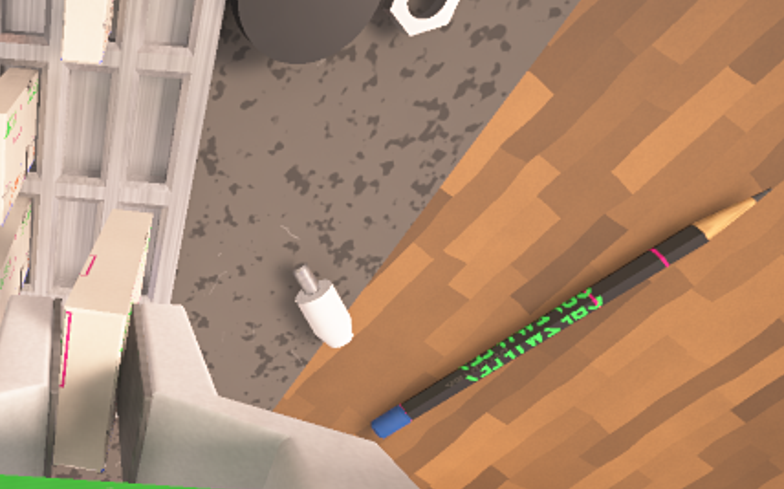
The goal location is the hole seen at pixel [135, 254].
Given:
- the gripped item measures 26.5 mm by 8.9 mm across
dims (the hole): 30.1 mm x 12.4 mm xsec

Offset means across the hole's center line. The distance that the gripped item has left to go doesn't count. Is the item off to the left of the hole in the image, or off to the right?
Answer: It's off to the left.
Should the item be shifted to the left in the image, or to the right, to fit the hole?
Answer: It should be shifted to the right.
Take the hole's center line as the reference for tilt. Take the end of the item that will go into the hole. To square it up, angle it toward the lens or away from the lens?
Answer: Toward the lens
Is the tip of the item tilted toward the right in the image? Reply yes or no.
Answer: yes
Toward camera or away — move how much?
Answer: 24.3 mm away from the camera.
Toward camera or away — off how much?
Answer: 24.3 mm toward the camera.
